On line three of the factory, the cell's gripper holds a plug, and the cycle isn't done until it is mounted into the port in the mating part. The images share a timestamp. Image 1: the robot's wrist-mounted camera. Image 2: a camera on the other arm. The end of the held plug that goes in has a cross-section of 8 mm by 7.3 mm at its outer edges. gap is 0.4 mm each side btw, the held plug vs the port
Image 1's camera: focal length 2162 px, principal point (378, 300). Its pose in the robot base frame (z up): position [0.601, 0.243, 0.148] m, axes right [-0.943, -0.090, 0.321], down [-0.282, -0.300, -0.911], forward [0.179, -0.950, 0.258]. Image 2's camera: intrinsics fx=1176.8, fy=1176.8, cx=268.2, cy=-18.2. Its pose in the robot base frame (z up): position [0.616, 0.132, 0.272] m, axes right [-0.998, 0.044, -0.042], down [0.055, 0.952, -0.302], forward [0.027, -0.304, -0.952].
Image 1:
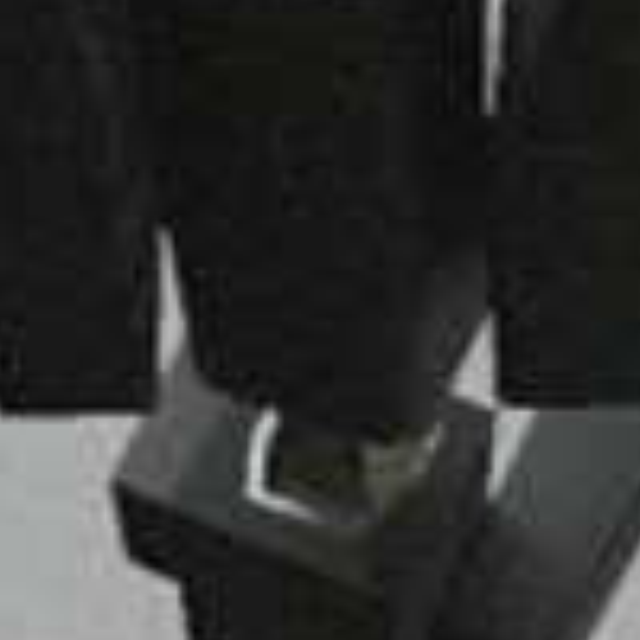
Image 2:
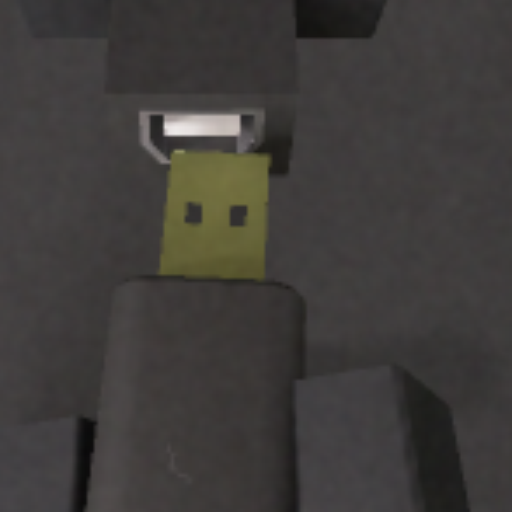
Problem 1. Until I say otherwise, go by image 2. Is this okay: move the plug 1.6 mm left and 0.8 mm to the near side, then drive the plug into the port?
Not yet. Tilt the plug's back end 4° right, pivoting on its tip. Then make that move, and push it straight in.
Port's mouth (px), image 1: (334, 457)
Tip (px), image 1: (353, 453)
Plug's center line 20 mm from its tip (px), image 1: (333, 243)
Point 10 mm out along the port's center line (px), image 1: (333, 370)
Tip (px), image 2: (221, 172)
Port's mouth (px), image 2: (202, 137)
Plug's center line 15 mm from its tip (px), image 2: (208, 346)
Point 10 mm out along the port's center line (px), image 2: (201, 248)
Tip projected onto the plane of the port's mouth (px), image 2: (221, 141)
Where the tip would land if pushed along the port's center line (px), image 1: (353, 476)
